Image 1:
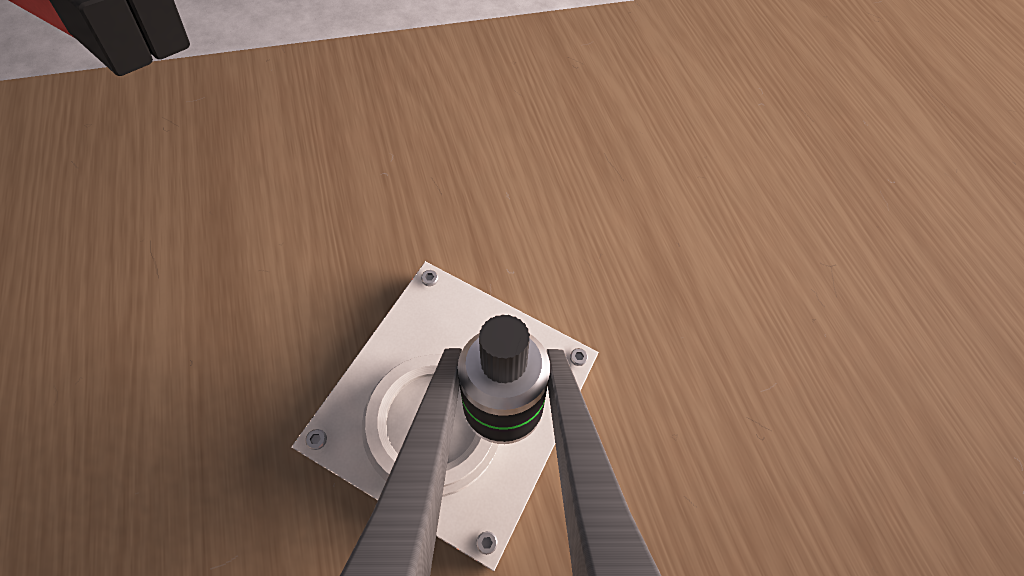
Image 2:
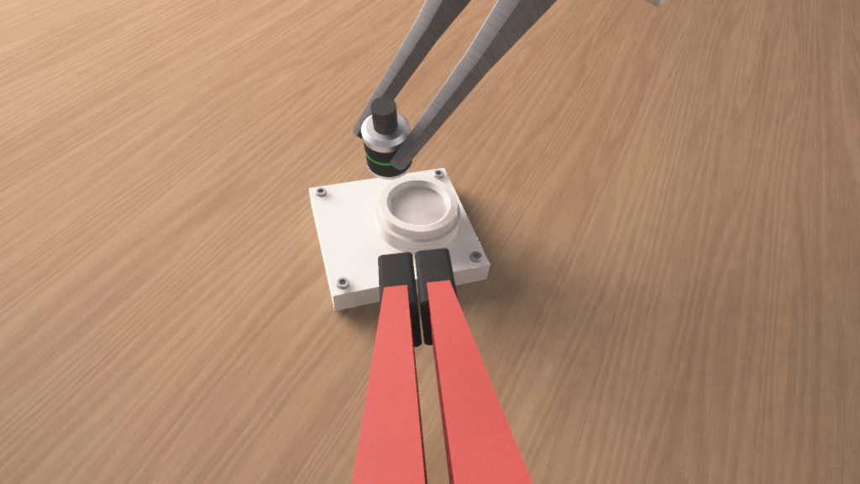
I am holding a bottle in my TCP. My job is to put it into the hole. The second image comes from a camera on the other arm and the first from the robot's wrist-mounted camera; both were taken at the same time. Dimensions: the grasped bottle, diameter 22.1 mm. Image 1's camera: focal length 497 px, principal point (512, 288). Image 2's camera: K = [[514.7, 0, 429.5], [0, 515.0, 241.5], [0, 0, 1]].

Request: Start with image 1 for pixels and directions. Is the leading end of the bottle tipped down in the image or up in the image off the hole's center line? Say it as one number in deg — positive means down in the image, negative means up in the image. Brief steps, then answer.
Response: Leading end at (503, 407)
30 mm back along its center line: (504, 355)
If it were straight, that would be at (512, 378)
The difference has a component of 22.6 px up in the image
At about 4.25 px/mm, that's 22.6 / 4.25 = 5.3 mm
Its upper end leans asin(5.3 / 30) = 10° that way, so its leading end points down in the image
Answer: +10
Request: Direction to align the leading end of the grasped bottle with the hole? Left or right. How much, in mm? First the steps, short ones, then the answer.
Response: Leading end at (503, 407), hole at (432, 417)
Gap along the axis ≈ 11.2 mm
Pushed straight in, it lands at (500, 415)
Its miss has a component of 68.7 px right
Scale that way ≈ 3.37 px/mm
Offset = 68.7 / 3.37 = 20.4 mm
Answer: Left, 20.4 mm
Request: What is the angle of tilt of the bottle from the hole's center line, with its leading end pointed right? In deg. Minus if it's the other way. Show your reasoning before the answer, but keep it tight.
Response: Leading end at (503, 407)
30 mm back along its center line: (504, 355)
If it were straight, that would be at (512, 378)
The difference has a component of 8.4 px left
At about 4.37 px/mm, that's 8.4 / 4.37 = 1.9 mm
Its upper end leans asin(1.9 / 30) = 4° that way, so its leading end points right
Answer: +4
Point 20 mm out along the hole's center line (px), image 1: (427, 401)
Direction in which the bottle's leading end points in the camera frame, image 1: [-0.02, 0.59, 0.81]
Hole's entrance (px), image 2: (418, 202)
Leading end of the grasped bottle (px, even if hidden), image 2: (390, 164)
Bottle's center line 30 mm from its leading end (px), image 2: (385, 120)
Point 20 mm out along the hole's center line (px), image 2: (421, 171)
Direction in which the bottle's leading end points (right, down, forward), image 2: [0.01, 0.51, 0.86]
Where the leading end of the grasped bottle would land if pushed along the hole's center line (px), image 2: (389, 181)
